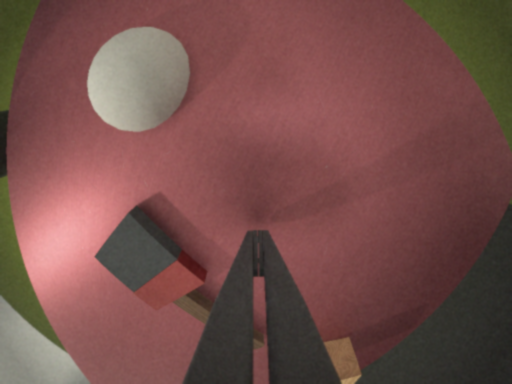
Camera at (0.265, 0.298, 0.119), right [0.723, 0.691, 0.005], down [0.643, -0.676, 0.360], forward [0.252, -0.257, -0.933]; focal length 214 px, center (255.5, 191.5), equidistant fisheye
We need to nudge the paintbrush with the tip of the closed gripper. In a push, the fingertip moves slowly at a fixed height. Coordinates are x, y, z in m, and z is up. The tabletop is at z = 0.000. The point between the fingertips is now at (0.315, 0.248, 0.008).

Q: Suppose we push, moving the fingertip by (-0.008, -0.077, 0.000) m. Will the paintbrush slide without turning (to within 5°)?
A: Yes.
